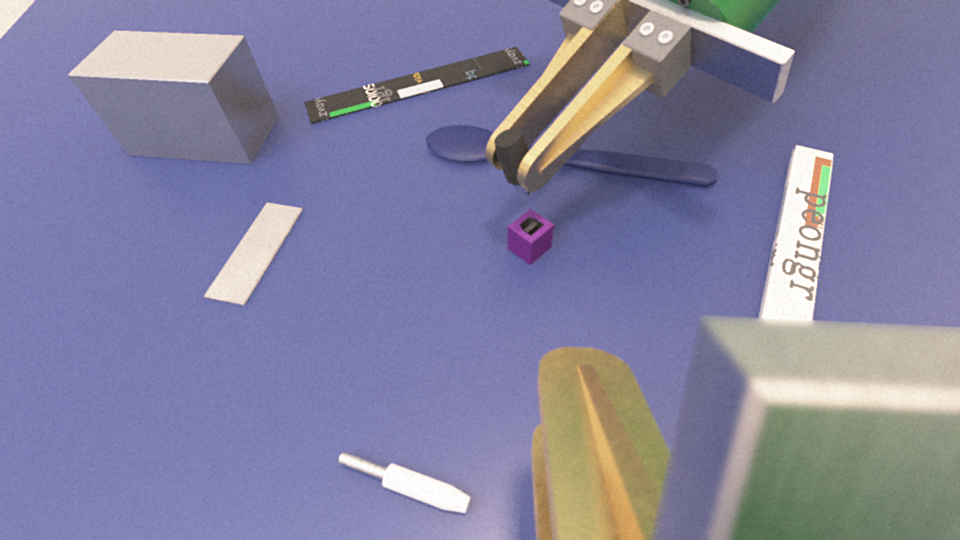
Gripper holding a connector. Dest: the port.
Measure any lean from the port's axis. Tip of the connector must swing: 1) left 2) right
1

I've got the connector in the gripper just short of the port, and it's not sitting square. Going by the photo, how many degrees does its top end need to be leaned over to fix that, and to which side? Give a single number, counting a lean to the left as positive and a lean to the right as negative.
-16°

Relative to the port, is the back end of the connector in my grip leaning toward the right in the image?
No

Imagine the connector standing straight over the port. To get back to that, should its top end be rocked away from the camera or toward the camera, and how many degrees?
Toward the camera, 2 degrees.

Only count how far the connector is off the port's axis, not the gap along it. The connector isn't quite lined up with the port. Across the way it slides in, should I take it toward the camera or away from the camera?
toward

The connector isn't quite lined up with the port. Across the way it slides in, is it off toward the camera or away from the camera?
away

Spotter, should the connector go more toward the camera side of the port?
Yes

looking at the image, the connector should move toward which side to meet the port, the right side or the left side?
the right side
